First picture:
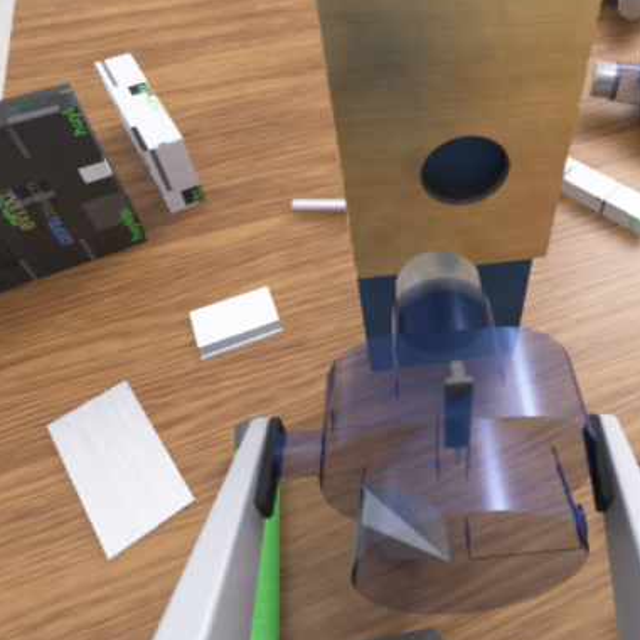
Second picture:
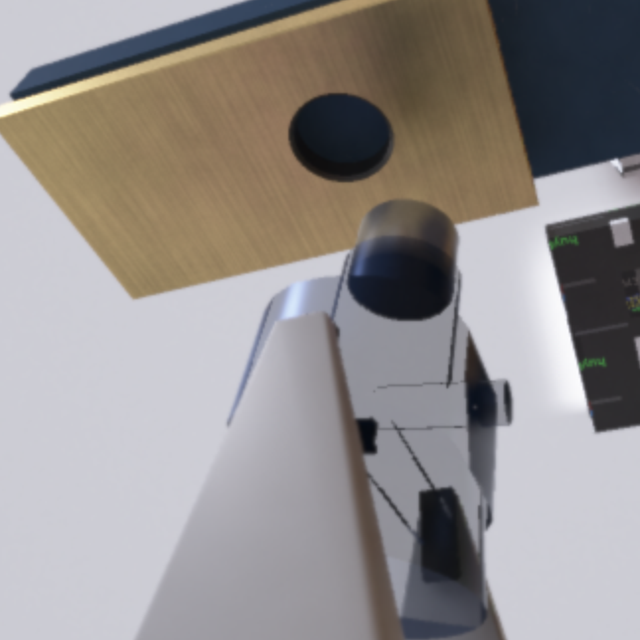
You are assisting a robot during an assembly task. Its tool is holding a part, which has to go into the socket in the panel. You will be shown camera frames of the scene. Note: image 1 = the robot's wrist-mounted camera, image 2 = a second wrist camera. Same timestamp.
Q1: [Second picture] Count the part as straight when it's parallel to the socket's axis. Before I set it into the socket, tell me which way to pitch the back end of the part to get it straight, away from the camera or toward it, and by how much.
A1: Toward the camera by 7°

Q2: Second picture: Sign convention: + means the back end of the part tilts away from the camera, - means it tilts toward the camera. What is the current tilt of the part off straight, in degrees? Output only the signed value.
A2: +7

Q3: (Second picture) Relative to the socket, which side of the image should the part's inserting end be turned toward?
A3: Left

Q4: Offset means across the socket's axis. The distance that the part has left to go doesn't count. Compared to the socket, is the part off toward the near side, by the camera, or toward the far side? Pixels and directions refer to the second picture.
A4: Toward the far side, 4.8 mm.

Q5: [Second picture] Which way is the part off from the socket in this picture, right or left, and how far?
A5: Right, 15.5 mm

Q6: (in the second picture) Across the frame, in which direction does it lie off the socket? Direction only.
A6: right
